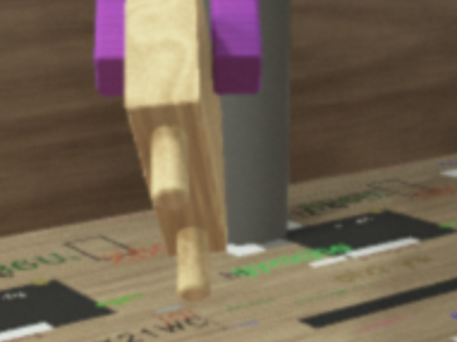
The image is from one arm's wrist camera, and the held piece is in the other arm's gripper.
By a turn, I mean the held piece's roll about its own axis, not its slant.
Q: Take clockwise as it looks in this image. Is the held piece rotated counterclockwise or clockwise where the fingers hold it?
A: counterclockwise
